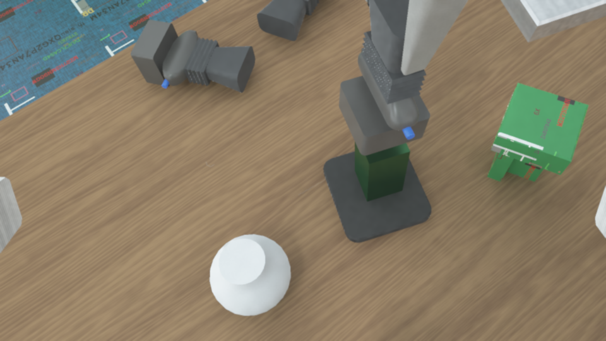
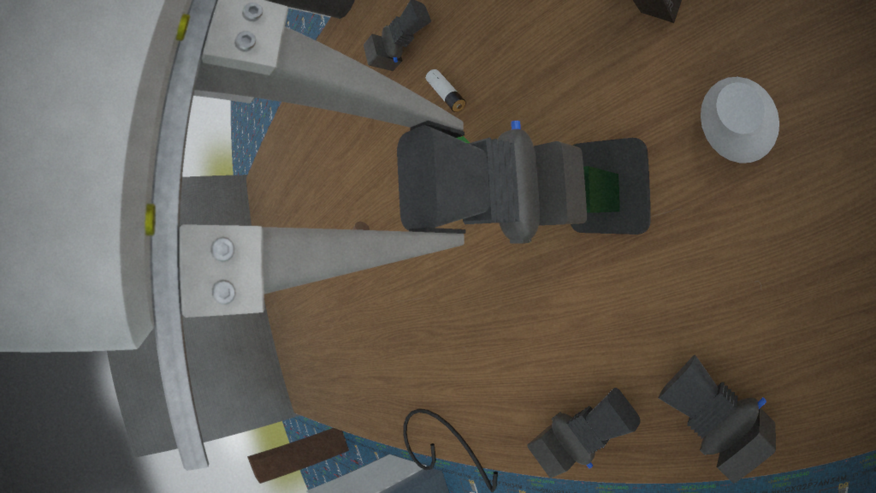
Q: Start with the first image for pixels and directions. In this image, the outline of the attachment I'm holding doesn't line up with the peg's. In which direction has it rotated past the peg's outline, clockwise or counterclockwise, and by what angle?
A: Counterclockwise, 3°.
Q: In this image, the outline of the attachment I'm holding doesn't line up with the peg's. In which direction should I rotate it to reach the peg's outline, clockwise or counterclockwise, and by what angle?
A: Clockwise, 3°.
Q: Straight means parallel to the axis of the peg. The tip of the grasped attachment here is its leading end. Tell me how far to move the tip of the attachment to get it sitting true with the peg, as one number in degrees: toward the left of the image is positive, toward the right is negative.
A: -4°
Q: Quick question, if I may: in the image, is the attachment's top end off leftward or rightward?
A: It is off 4° rightward.
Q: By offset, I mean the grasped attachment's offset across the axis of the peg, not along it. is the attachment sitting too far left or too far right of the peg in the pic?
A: too far left
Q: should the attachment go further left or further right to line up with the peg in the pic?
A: further right
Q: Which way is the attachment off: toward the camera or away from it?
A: Toward the camera, 1 mm.
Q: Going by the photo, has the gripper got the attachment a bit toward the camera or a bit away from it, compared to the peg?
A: A bit toward the camera, 1 mm.
